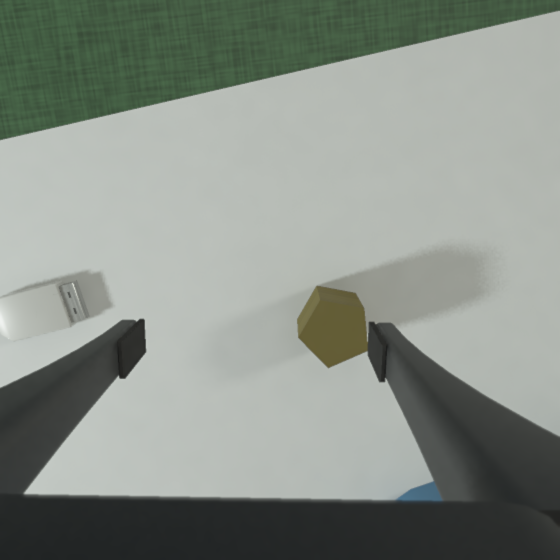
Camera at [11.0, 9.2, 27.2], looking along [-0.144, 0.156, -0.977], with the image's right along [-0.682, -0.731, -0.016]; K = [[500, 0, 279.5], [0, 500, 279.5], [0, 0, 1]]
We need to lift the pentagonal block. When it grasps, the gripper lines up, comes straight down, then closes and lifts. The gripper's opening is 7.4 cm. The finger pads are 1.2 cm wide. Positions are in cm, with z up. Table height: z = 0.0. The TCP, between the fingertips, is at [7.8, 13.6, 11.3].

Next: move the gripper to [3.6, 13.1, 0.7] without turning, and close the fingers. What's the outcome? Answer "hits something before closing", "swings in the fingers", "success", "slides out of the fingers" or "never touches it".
success

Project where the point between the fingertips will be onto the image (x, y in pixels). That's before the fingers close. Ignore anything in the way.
[326, 321]

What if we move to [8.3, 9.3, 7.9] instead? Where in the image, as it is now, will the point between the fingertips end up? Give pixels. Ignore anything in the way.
[333, 226]

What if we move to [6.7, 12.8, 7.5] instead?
[294, 312]

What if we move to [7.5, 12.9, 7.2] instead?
[280, 297]

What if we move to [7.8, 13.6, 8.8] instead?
[260, 315]
